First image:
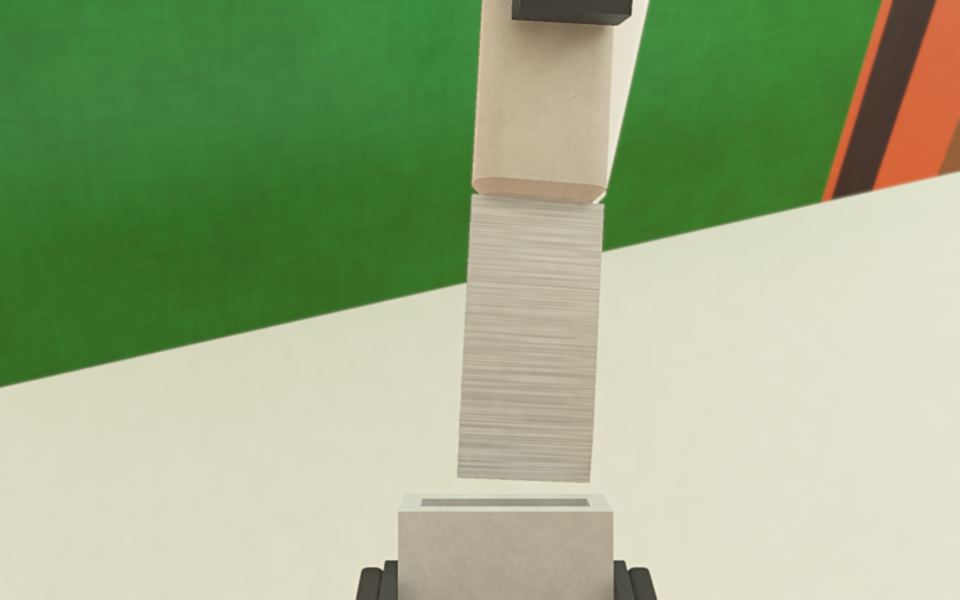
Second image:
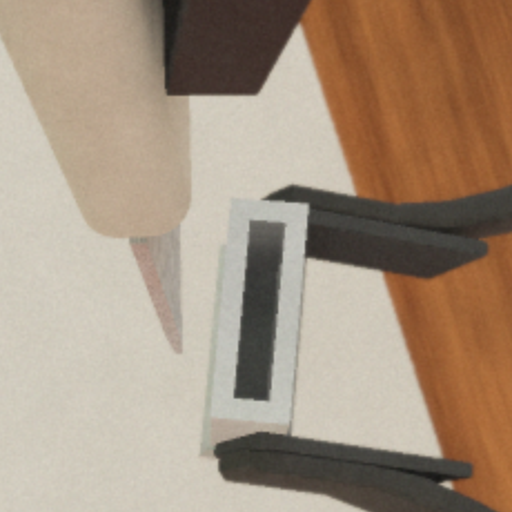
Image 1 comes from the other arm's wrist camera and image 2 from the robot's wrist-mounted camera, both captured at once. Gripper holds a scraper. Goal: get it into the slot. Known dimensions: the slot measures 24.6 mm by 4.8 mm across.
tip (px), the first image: (523, 480)
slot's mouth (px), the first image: (504, 502)
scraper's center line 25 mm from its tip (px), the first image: (531, 323)
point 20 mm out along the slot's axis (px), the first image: (504, 365)
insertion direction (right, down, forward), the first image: [0.00, 1.00, 0.01]
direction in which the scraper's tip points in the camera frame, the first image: [-0.05, 1.00, -0.07]
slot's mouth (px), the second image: (259, 309)
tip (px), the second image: (177, 277)
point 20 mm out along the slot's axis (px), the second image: (264, 272)
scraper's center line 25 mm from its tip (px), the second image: (157, 212)
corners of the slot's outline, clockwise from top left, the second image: (249, 219), (285, 222), (269, 401), (233, 398)
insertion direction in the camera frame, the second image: [0.11, 0.16, 0.98]
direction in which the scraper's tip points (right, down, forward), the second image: [0.18, 0.22, 0.96]
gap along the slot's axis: 1 mm
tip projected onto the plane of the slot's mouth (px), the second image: (178, 278)
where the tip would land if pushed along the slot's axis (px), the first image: (523, 485)

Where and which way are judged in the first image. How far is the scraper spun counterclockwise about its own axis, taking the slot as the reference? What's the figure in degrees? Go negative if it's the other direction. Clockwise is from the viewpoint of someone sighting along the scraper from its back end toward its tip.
7

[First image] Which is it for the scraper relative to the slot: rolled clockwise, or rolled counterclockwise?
counterclockwise

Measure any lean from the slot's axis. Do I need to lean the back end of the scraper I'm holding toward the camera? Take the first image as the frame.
Yes.

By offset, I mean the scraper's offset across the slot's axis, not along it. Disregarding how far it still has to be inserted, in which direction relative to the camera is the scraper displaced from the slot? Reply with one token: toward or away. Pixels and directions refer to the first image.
away

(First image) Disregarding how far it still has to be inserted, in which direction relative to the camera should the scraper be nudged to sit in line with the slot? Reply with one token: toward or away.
toward

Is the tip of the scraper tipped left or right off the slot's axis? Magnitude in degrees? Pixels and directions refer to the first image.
left, 3°

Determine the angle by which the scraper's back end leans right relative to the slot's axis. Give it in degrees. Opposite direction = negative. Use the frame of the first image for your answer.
3

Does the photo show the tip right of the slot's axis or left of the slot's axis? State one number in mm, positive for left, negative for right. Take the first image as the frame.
-3

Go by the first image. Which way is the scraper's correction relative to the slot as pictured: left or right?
Left
